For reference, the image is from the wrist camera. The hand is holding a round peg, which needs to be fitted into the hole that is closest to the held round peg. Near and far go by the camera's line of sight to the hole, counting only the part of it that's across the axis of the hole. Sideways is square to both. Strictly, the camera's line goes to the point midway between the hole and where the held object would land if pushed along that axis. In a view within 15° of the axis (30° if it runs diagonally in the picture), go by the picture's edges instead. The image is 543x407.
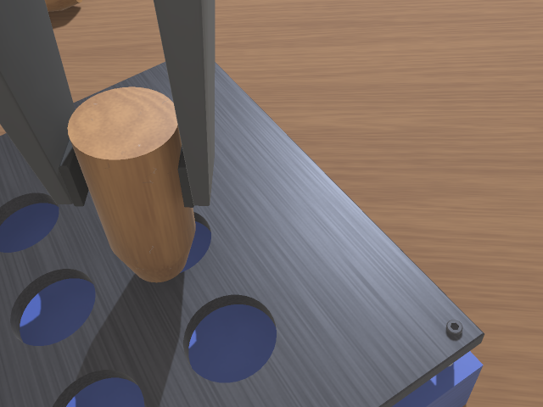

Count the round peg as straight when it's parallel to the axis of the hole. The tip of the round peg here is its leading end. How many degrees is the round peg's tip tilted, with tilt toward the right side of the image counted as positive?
-7°
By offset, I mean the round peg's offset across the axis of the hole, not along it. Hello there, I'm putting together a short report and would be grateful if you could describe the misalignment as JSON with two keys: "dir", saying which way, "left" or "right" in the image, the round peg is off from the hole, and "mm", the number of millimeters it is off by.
{"dir": "left", "mm": 5.7}
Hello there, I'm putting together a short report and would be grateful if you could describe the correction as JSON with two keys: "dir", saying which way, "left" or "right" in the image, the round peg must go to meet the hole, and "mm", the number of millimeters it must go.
{"dir": "right", "mm": 5.7}
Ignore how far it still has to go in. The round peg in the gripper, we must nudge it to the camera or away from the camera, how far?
Away from the camera, 7.7 mm.
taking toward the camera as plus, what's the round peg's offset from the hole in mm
+7.7 mm
